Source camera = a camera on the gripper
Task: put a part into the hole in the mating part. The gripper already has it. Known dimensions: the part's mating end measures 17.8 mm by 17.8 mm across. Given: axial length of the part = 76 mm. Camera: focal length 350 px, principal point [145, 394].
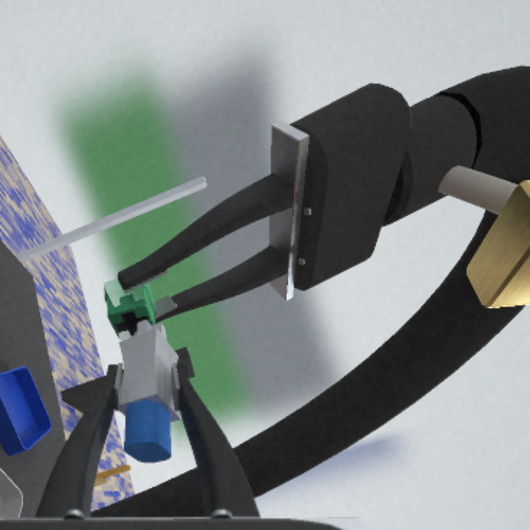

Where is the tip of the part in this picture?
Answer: [149, 330]
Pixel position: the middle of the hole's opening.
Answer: [132, 324]
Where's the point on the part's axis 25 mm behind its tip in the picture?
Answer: [149, 364]
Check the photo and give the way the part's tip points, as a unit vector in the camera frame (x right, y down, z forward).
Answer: [0.02, -0.84, 0.55]
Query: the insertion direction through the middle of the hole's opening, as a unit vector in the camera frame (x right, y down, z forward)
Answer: [-0.08, -0.84, 0.53]
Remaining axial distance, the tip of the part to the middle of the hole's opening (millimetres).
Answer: 11.5 mm
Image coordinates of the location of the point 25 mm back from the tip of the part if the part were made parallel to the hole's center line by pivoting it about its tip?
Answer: [153, 365]
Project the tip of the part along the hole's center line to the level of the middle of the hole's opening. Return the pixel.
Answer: [148, 315]
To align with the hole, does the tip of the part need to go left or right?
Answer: left
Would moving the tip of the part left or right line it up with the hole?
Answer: left
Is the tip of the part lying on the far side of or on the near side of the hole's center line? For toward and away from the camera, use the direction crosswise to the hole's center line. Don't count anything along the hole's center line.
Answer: near side
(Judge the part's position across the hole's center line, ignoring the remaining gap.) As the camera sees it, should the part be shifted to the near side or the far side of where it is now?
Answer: the far side
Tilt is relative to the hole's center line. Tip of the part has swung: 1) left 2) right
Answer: 2
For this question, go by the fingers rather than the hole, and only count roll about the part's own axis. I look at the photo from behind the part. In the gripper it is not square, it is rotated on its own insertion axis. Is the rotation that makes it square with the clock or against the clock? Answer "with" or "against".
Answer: with
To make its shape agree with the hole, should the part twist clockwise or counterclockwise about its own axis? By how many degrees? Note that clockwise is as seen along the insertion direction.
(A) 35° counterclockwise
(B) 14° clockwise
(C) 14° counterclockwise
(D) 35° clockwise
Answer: B
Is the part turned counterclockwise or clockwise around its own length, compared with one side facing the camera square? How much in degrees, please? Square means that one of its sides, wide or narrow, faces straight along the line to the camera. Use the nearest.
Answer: 30° counterclockwise
